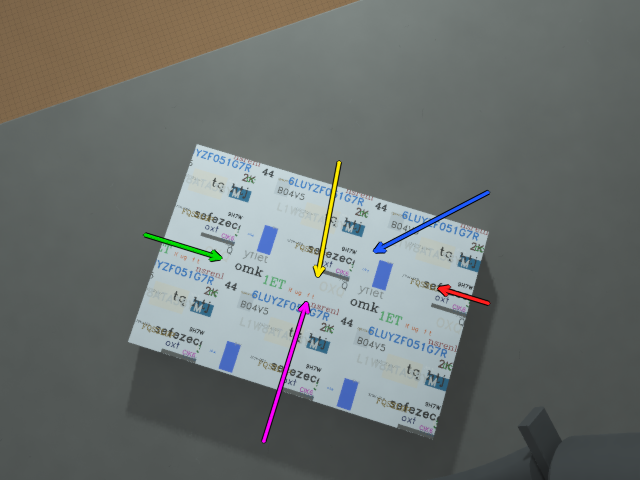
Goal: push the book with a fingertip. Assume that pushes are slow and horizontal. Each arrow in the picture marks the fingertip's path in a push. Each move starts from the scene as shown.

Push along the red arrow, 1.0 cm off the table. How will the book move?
It slides along with almost no turn.

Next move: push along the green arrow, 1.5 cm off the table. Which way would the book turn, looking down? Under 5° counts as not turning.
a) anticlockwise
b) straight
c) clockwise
b
